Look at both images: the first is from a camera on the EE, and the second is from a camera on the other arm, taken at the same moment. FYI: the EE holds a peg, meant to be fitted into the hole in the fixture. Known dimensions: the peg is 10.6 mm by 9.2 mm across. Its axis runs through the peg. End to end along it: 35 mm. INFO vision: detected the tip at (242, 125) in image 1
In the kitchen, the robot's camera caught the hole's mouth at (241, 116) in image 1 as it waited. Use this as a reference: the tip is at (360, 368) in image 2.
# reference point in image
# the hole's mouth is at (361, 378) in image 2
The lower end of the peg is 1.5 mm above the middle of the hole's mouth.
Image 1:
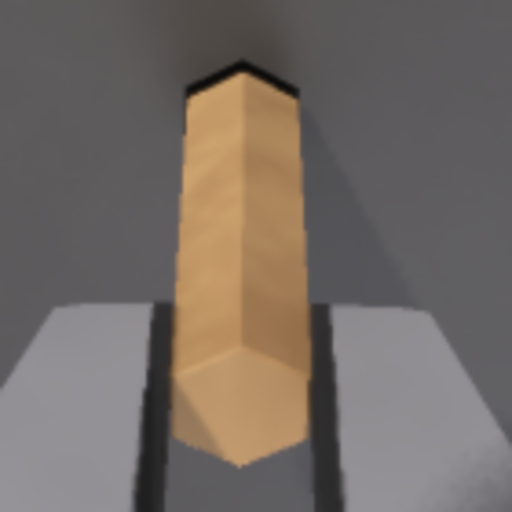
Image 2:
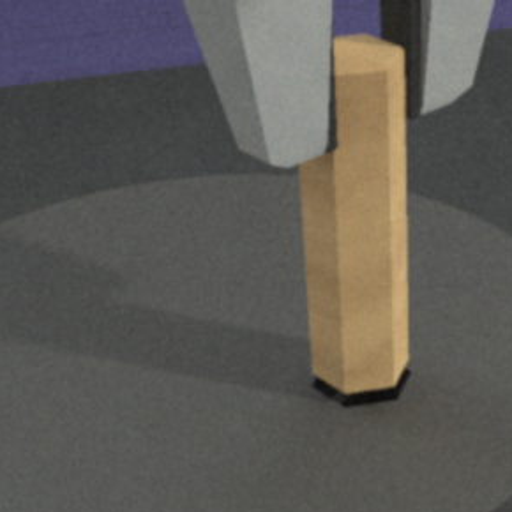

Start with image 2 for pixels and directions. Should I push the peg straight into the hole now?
Yes. It's lined up and straight, so slide it straight in.
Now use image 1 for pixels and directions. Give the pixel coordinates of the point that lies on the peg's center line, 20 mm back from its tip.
(241, 268)
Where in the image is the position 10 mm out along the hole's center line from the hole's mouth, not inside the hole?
(241, 181)
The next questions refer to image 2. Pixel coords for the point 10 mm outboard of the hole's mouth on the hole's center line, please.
(358, 300)
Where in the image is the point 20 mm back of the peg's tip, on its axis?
(354, 202)
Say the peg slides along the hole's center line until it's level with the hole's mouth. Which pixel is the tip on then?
(361, 379)
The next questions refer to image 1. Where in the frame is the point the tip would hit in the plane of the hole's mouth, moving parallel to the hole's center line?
(242, 115)
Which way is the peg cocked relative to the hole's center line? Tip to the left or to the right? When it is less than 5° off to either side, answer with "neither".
neither
